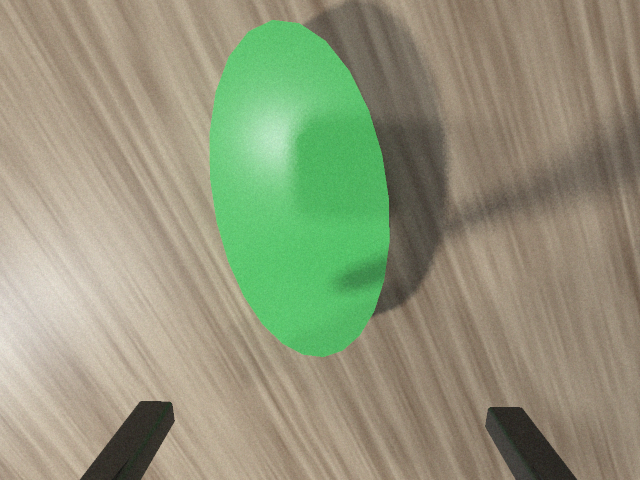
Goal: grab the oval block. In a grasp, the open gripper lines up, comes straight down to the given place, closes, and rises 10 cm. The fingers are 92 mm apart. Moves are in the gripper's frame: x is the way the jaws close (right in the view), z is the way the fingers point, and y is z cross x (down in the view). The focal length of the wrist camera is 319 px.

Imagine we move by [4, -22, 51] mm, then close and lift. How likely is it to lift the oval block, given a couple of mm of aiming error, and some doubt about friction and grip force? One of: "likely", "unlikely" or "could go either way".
could go either way

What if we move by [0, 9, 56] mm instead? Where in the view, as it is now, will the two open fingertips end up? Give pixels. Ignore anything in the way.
[231, 335] and [426, 338]
